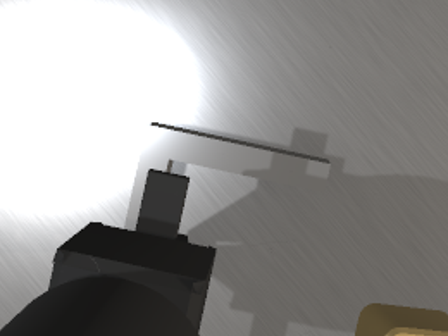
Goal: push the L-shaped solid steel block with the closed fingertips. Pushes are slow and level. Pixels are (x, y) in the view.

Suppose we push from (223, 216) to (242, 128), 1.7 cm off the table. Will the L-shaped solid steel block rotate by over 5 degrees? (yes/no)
yes
